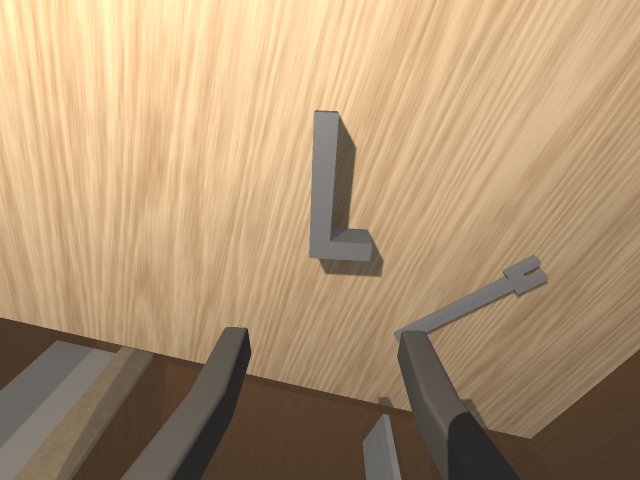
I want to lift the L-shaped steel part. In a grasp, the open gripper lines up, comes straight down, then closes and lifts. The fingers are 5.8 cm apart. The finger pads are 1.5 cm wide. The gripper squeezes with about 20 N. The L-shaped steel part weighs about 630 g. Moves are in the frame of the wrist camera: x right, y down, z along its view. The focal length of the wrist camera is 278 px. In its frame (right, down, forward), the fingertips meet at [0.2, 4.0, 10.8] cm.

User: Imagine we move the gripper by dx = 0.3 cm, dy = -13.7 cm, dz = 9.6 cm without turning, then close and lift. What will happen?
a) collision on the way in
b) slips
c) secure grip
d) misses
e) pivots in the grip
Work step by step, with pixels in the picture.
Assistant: Open fingertips: [286, 108] and [365, 108]
Their height above the table: 1.7 cm
Way in: clear.
The fingers overlap it by 1.2 cm from their tips.
Width at the pads: 1.7 cm
Once gripped, the pads press on it head-on.
Weight: about 630 g
Center of mass: [329, 202], 7.0 cm horizontally from the middle of where it's gripped
That's more twist than the pads can resist.
Answer: e

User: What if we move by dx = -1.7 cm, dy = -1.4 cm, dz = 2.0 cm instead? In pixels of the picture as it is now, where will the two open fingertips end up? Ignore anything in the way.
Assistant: [223, 295] and [348, 297]

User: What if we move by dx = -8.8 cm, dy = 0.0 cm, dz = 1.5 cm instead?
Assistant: [59, 329] and [188, 332]
